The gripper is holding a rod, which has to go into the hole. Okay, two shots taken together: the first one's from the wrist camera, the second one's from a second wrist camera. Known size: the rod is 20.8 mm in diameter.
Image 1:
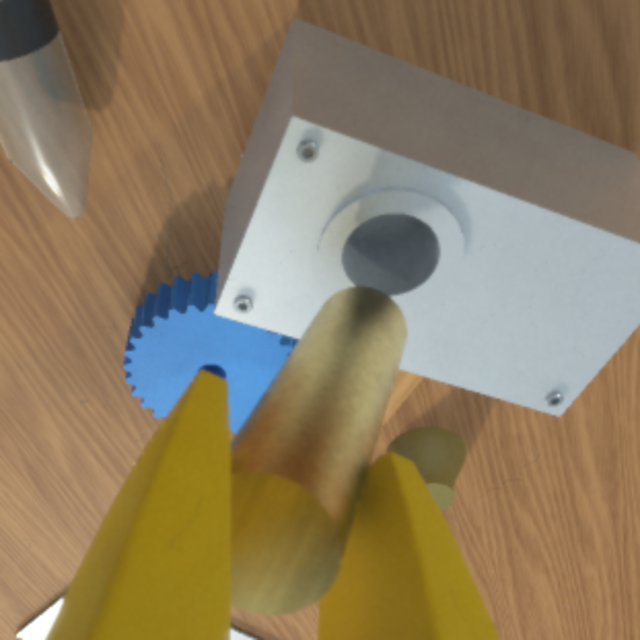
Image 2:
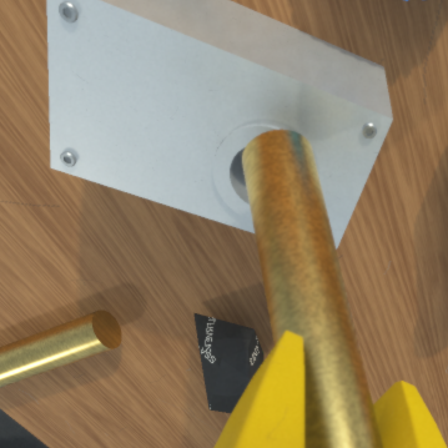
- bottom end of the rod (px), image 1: (360, 332)
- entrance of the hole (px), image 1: (390, 256)
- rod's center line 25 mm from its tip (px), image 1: (343, 368)
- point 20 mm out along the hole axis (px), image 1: (397, 313)
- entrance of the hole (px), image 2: (263, 178)
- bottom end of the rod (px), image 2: (277, 158)
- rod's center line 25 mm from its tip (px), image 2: (292, 228)
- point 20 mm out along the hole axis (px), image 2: (256, 209)
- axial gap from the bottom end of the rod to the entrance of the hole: 11.9 mm
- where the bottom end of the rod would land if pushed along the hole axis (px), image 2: (281, 140)
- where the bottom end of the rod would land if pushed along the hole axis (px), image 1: (358, 298)
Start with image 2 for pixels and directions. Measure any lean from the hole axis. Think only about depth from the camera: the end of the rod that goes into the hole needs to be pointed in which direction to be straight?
Away from the camera
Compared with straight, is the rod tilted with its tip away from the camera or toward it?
It's tilted with its tip toward the camera.
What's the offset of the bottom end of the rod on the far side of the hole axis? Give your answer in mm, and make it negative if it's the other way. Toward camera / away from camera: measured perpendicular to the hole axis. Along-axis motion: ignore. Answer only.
-13.1
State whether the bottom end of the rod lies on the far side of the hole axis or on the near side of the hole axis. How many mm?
13.1 mm to the near side
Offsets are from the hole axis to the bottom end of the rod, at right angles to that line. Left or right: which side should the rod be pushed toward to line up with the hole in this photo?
left
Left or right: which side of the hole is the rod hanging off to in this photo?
right
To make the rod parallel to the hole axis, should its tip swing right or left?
right
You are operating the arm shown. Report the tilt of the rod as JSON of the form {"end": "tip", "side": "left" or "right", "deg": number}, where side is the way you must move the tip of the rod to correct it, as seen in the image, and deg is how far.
{"end": "tip", "side": "right", "deg": 17}
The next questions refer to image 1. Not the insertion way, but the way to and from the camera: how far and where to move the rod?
10.6 mm closer to the camera
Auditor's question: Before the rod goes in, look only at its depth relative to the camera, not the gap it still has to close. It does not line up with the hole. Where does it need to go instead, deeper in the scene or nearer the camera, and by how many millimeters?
Nearer the camera, 10.6 mm
